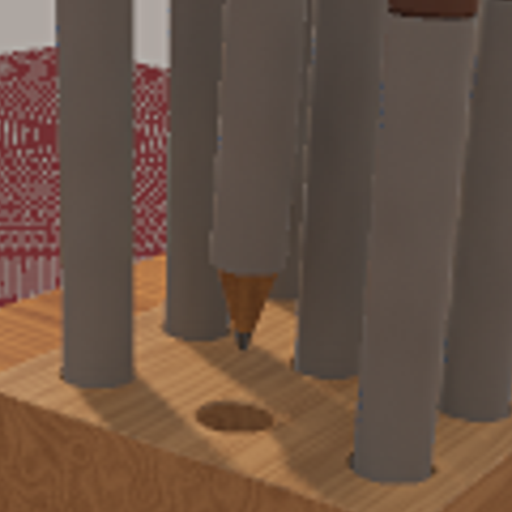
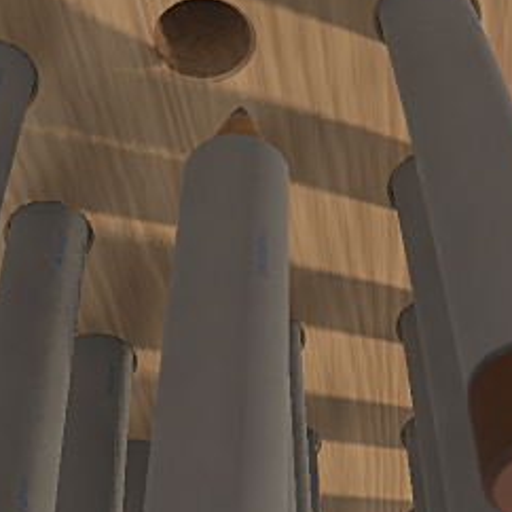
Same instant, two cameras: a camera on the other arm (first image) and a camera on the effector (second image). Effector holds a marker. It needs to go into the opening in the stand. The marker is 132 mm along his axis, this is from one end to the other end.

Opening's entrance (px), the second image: (201, 40)
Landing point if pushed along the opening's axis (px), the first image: (240, 397)
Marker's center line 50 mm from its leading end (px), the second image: (227, 312)
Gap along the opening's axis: 10.9 mm
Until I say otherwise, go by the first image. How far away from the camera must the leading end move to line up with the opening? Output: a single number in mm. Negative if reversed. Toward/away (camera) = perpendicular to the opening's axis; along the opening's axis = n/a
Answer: -9.8
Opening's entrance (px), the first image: (236, 416)
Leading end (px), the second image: (240, 110)
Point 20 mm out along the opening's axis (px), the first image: (239, 325)
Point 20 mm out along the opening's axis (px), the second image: (200, 99)
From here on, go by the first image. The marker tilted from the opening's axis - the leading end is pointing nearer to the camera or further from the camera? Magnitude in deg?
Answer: Further, 2°
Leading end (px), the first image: (242, 349)
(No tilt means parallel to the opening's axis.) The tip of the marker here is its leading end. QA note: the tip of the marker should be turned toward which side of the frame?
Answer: Right
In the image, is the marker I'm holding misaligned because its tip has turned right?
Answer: No
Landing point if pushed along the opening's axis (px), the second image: (239, 78)
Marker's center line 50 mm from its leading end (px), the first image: (258, 113)
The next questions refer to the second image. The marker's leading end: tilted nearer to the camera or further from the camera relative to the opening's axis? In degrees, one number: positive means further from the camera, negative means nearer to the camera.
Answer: 0
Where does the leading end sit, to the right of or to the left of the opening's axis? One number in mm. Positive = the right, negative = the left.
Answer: 6.2
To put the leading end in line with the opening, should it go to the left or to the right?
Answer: Left
